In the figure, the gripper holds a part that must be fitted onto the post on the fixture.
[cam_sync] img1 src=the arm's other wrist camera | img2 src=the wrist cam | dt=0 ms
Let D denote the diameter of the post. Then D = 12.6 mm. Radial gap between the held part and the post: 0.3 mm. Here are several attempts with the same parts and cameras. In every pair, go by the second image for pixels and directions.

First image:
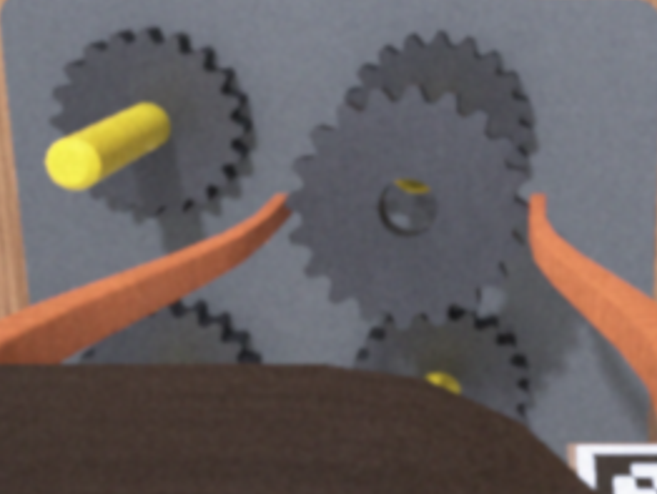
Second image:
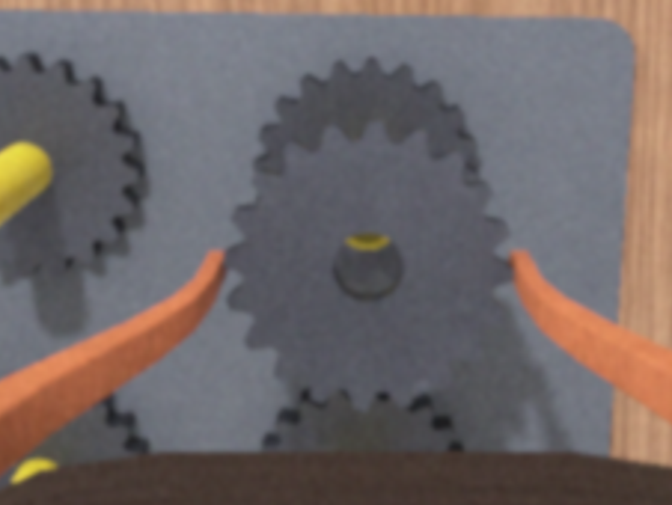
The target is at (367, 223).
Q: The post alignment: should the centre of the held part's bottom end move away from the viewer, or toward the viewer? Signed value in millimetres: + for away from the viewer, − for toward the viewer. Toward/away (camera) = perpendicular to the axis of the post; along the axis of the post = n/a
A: -5.6
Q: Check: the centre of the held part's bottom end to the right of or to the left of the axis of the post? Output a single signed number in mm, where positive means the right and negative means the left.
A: 0.0
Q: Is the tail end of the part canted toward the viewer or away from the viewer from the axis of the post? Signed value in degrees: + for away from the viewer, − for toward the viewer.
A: -8
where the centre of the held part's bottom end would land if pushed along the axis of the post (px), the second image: (368, 250)
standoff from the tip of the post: 6.1 mm

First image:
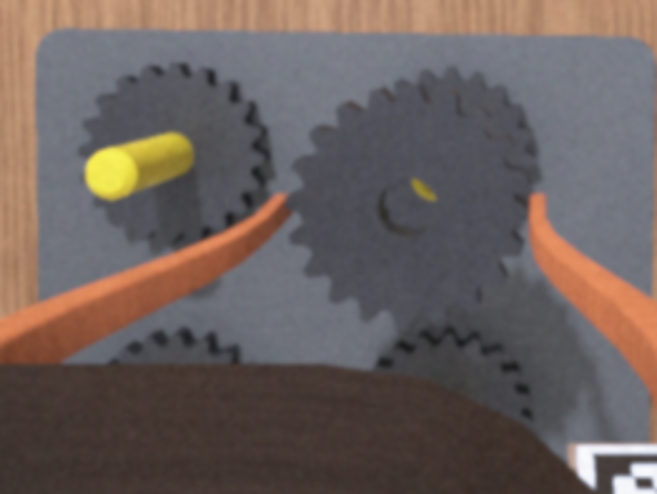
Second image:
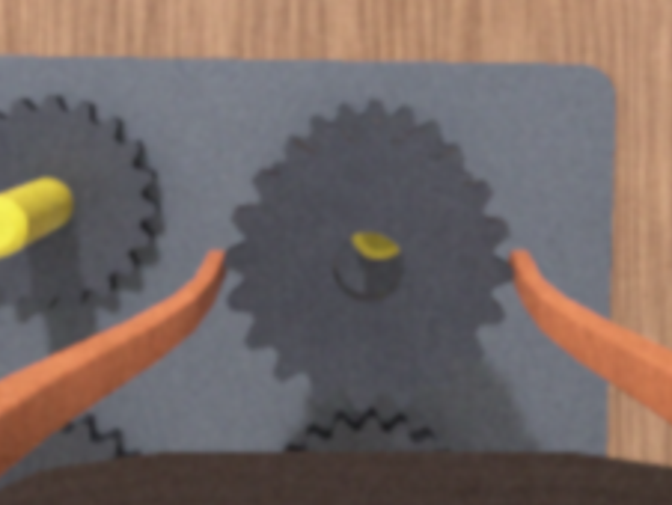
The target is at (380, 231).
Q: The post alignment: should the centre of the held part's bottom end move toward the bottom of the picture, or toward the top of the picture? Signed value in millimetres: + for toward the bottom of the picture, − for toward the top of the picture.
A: -2.5
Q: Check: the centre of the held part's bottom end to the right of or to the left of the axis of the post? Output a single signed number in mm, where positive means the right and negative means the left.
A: -3.5
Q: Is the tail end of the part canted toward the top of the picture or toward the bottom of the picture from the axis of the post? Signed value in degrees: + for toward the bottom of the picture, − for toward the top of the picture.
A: 0
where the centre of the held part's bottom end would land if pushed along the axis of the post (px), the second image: (364, 243)
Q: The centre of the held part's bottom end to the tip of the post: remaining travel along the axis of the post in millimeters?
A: Unclear at this size: roughly 5 to 28 mm. A closer look would help.

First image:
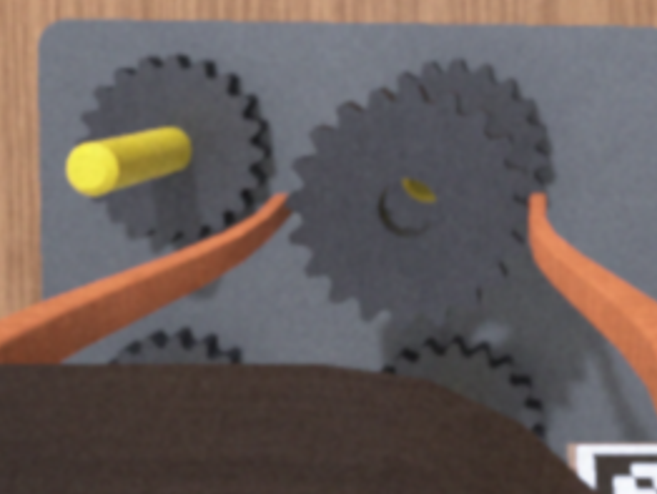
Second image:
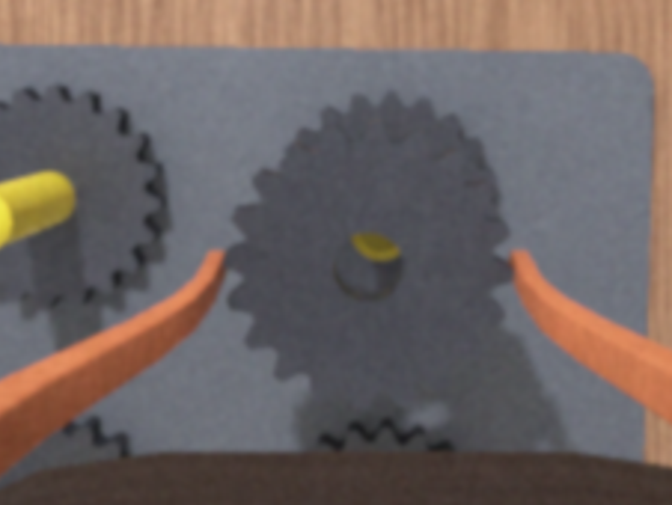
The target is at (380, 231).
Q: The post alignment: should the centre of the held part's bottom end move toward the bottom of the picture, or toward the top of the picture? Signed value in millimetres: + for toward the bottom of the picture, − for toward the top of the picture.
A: -5.0
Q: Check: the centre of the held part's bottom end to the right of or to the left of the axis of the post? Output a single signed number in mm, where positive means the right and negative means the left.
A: -2.3
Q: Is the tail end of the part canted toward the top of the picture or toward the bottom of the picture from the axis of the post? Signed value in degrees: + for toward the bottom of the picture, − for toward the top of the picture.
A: 0
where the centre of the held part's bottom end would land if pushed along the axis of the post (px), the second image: (369, 255)
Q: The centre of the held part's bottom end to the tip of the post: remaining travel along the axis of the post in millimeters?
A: Unclear at this size: roughly 0 to 12 mm. A closer look would help.

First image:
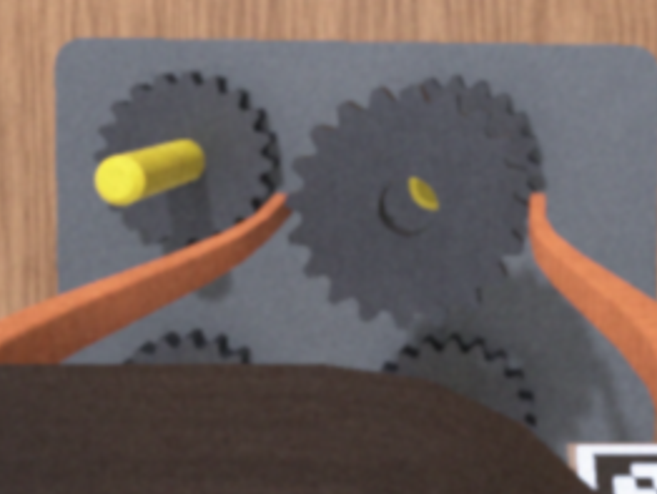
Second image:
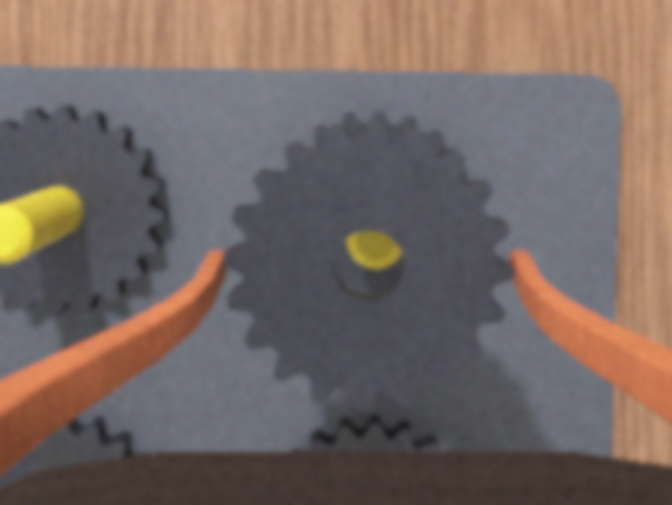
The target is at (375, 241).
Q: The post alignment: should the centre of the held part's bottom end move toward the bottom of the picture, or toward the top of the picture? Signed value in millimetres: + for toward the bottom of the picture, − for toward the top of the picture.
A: 0.1
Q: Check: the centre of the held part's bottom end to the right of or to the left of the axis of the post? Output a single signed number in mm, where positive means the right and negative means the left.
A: -1.6
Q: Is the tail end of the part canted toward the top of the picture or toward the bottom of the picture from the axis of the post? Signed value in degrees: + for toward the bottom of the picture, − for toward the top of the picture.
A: -2
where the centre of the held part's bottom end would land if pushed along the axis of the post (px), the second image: (368, 241)
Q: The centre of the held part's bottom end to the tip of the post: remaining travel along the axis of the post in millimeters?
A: Unclear at this size: roughly 8 to 31 mm. A closer look would help.

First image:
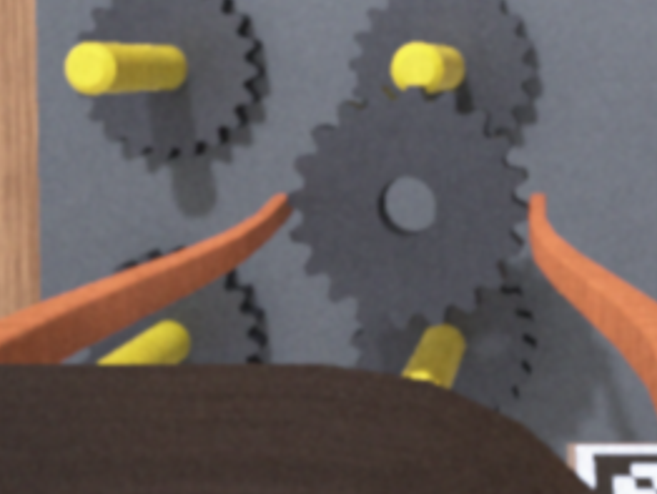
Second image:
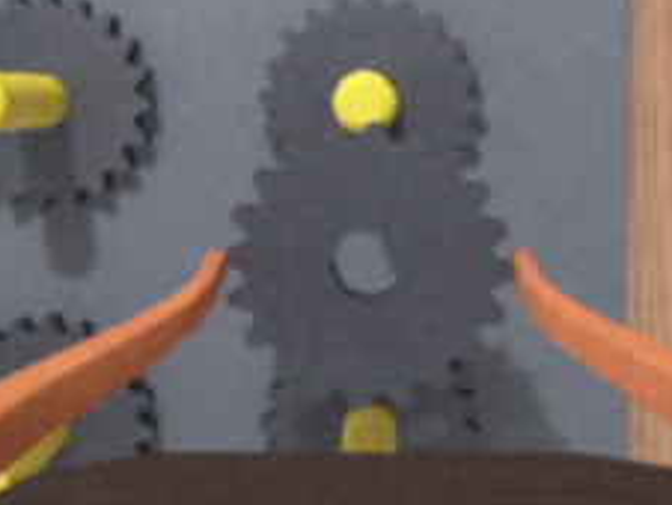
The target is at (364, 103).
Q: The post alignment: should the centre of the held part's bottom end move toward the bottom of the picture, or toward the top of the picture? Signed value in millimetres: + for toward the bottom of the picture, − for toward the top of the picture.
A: -30.7
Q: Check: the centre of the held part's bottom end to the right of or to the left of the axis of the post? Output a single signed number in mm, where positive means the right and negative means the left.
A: 1.3
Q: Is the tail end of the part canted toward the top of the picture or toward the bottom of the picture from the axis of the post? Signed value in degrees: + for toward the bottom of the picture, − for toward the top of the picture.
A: -1
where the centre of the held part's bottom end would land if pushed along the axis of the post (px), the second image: (371, 251)
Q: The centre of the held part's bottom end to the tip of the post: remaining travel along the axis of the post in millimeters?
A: Unclear at this size: roughly 0 to 19 mm. A closer look would help.
